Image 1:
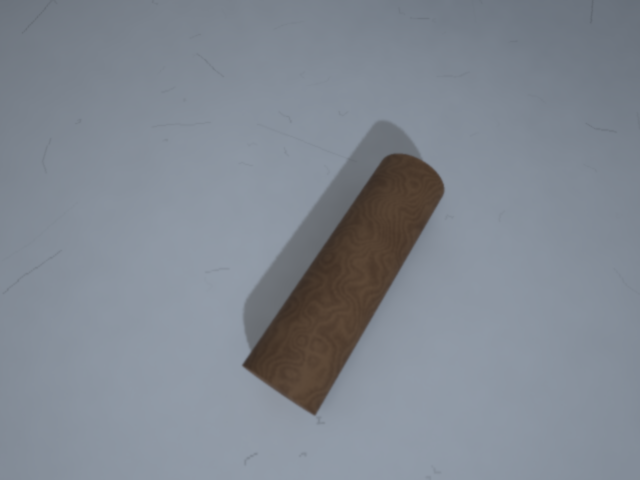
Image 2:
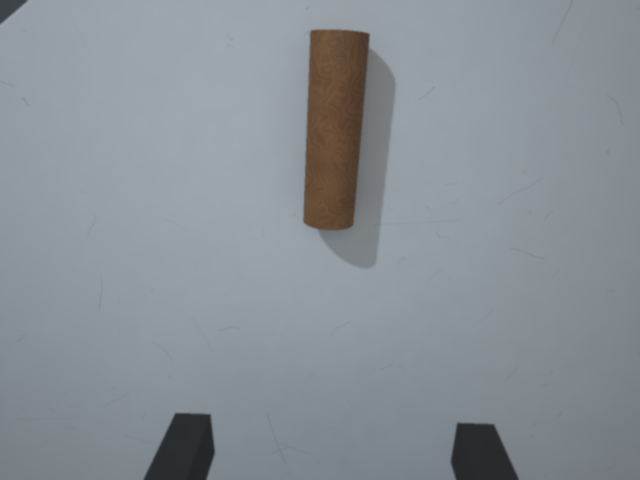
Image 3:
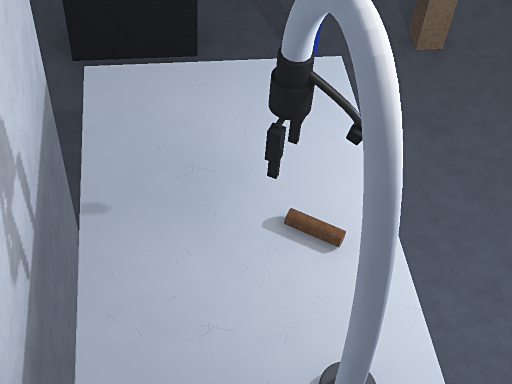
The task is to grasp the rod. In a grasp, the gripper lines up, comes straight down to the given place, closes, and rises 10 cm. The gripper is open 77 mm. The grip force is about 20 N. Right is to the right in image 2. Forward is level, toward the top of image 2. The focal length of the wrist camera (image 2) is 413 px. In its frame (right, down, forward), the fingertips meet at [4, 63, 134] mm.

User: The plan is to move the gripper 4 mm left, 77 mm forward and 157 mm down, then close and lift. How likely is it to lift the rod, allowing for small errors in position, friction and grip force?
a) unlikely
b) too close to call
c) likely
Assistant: c
